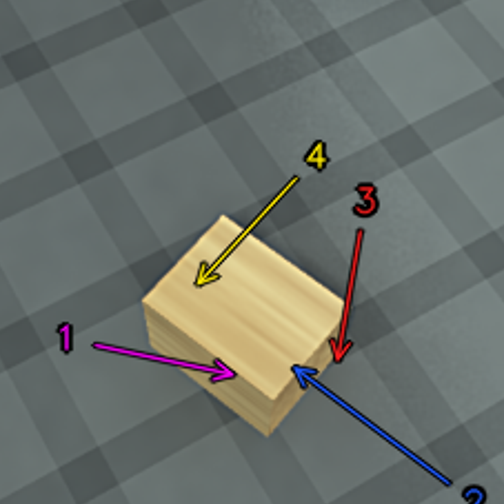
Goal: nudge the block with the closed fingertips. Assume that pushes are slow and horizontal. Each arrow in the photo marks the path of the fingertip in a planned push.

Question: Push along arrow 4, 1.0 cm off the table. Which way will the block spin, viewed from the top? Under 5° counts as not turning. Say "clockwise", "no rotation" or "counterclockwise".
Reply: counterclockwise
